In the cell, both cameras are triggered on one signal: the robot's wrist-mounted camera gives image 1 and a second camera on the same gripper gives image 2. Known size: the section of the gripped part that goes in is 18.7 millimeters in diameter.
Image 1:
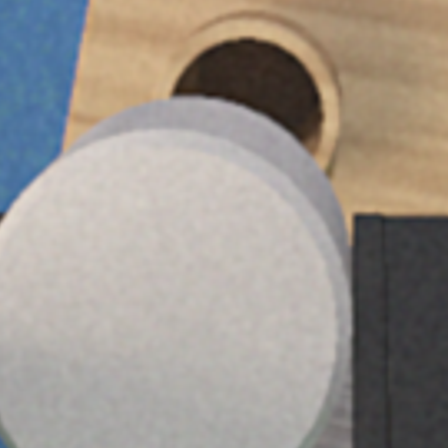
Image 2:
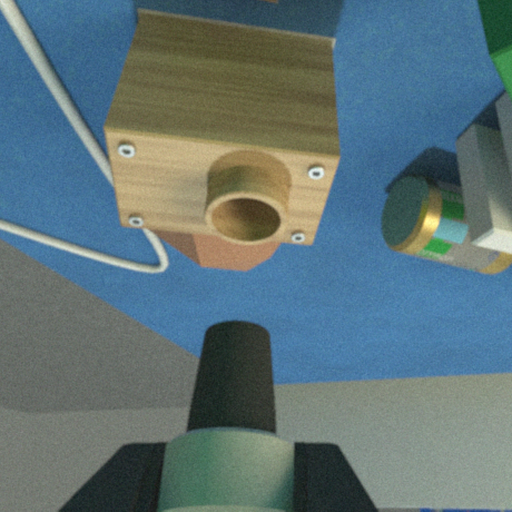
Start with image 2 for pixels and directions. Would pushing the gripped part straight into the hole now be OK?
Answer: Yes. It's lined up and straight, so push it straight in.

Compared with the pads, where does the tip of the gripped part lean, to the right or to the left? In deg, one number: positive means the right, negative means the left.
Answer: -0.5

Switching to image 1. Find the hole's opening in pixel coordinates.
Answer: (245, 117)

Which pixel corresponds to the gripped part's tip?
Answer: (219, 189)

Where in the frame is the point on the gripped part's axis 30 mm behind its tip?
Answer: (177, 287)

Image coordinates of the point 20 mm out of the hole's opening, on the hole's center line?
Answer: (231, 154)

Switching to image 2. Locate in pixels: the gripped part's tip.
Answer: (237, 335)

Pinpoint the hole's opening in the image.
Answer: (246, 220)

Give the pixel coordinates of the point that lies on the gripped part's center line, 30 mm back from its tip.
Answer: (229, 471)

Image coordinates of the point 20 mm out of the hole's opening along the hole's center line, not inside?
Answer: (241, 282)

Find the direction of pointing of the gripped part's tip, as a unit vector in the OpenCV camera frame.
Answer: [-0.01, -0.81, 0.59]

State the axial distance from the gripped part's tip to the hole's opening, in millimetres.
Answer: 35.0 mm

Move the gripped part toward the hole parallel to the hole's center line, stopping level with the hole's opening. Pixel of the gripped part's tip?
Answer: (246, 220)

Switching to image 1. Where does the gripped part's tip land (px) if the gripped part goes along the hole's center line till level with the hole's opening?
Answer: (245, 118)
